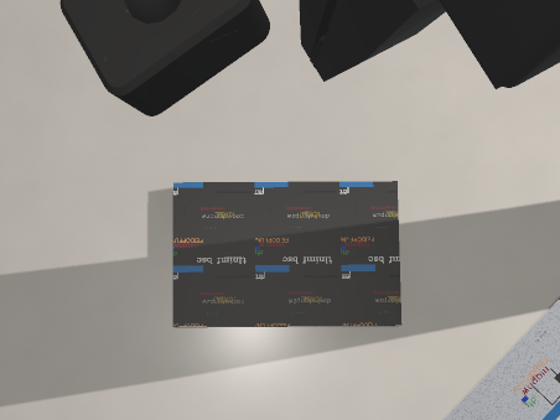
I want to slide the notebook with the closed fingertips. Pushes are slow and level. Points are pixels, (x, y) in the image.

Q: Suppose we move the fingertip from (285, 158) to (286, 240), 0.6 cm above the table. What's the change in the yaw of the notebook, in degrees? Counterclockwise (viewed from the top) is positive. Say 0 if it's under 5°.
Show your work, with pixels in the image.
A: In the image, it goes mostly down.
The center of mass is at (285, 254).
The push's line passes through the center of mass.
Pushing down, through the center of mass, slides it with almost no turn.
Answer: 0
